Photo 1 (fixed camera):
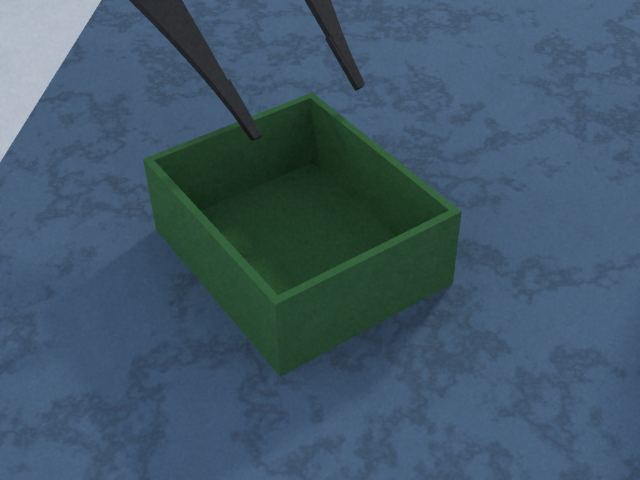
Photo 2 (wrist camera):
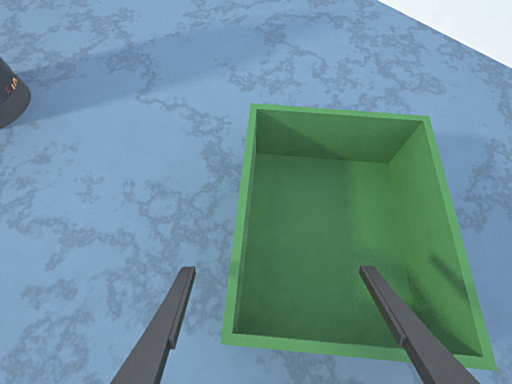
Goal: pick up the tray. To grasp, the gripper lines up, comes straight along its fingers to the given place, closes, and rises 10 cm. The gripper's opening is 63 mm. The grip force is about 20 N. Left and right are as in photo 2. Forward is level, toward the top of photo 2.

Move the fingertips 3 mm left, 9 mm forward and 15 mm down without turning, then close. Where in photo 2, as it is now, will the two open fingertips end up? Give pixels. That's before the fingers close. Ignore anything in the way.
(196, 254) and (336, 254)

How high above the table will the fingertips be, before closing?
42 mm

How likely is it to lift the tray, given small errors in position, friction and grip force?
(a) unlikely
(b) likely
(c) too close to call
b
